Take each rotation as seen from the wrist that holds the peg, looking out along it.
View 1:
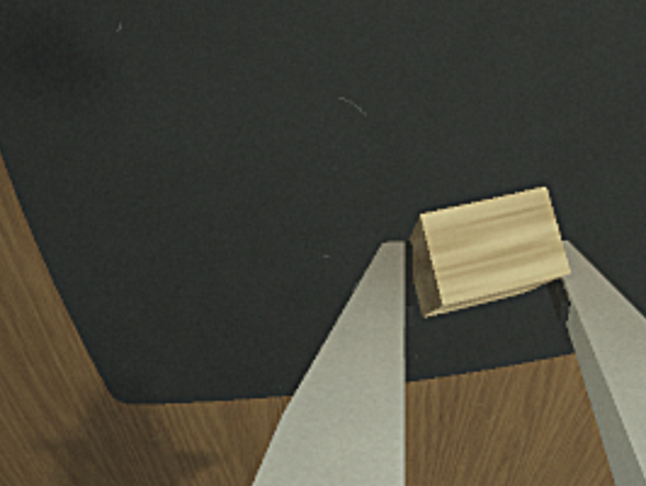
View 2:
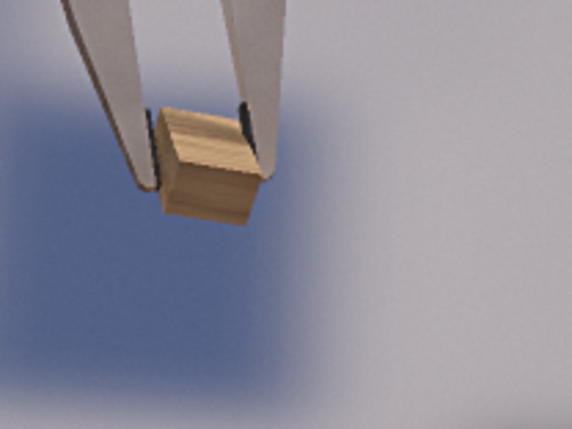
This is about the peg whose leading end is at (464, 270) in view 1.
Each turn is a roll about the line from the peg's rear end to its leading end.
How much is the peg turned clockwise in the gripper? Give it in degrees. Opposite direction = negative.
-13.2
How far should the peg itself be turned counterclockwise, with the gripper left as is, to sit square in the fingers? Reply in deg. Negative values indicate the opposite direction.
-13.2
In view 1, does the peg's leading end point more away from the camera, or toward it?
Away
